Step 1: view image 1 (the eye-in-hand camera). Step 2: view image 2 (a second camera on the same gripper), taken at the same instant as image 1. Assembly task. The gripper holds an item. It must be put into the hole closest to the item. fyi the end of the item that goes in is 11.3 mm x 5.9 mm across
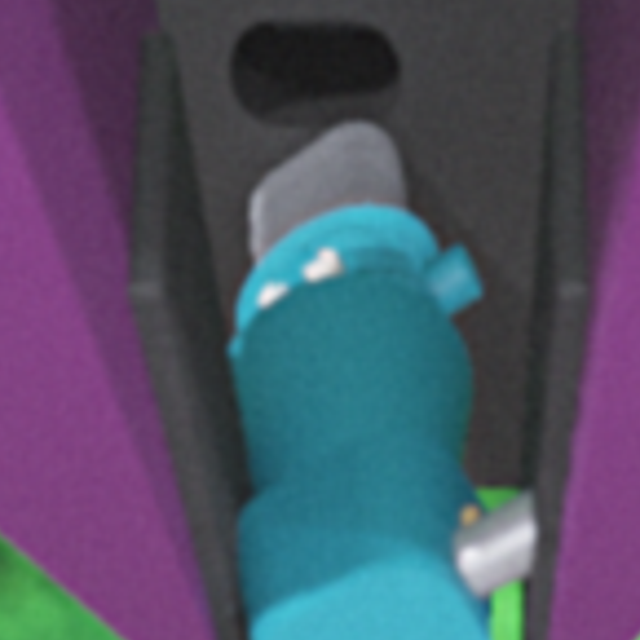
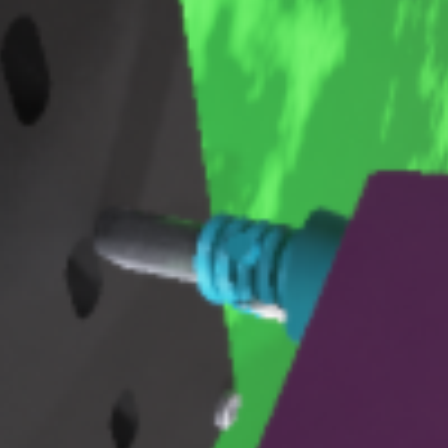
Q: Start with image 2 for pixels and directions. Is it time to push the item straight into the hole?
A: No. Tilt the item's rear end 3 degrees toward the bottom of the picture and 5 degrees to the far side, pivoting on its tip. Twist it 29 degrees clockwise, as seen from its rear end. Move the item 5.5 mm toward the bottom of the picture and 3.7 mm to the near side. Then slide it straight in.
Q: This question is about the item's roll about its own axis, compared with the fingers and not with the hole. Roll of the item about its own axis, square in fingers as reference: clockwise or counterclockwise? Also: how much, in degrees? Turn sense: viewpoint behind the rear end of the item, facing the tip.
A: 29 degrees counterclockwise
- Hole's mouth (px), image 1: [315, 75]
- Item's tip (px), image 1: [325, 188]
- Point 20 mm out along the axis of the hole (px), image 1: [301, 247]
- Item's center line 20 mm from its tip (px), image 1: [344, 359]
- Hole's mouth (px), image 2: [84, 278]
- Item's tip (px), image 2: [116, 237]
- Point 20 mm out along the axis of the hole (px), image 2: [250, 322]
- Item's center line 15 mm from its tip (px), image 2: [235, 260]
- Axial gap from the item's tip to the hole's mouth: 0.6 mm
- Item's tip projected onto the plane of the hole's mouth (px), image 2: [111, 235]
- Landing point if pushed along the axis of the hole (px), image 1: [325, 183]
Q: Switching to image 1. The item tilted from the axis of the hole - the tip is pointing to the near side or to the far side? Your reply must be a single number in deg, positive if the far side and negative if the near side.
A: +1
